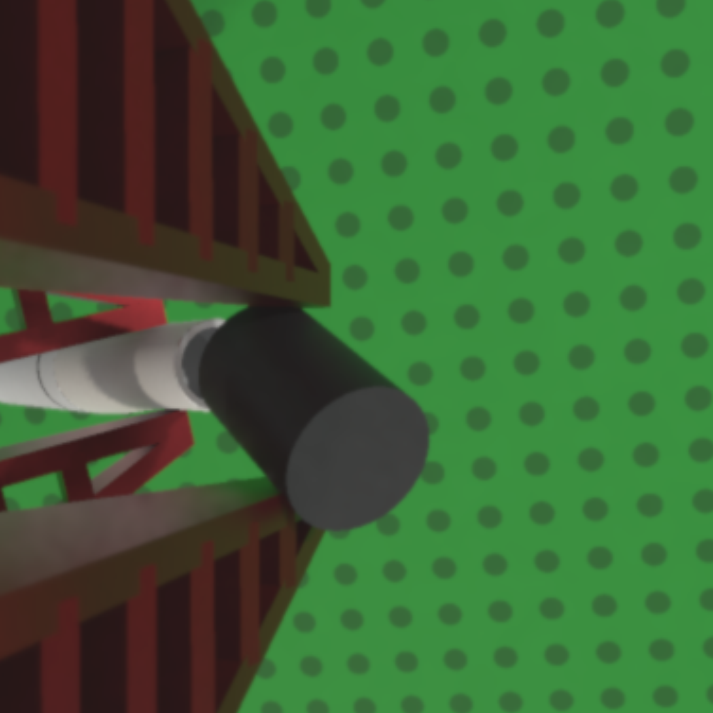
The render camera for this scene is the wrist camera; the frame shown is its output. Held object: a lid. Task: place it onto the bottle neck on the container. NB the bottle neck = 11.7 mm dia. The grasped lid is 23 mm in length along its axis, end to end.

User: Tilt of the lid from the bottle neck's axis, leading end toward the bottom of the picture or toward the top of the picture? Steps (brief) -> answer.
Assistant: Leading end at (261, 364)
20 mm back along its center line: (343, 444)
If it were straight, that would be at (351, 363)
The difference has a component of 81.7 px toward the bottom of the picture
At about 9.98 px/mm, that's 81.7 / 9.98 = 8.2 mm
Its tail end leans asin(8.2 / 20) = 24° that way, so its leading end points toward the top of the picture
Answer: Up

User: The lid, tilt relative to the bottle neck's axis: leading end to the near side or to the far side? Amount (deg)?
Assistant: 0°

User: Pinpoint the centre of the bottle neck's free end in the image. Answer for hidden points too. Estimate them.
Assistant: (216, 365)

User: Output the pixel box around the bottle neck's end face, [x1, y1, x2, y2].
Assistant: [173, 318, 258, 411]

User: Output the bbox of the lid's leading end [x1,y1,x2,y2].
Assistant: [197, 300, 322, 426]

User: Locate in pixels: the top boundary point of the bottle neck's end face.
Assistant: (216, 318)

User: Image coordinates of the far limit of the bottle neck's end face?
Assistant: (258, 364)

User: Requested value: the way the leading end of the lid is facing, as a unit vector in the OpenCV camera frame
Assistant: [-0.42, -0.41, 0.81]

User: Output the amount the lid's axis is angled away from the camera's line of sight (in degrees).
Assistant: 35

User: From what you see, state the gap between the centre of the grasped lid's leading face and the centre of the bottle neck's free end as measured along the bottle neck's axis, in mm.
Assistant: 11.9

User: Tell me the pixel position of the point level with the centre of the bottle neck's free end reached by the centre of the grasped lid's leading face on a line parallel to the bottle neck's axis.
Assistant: (219, 365)
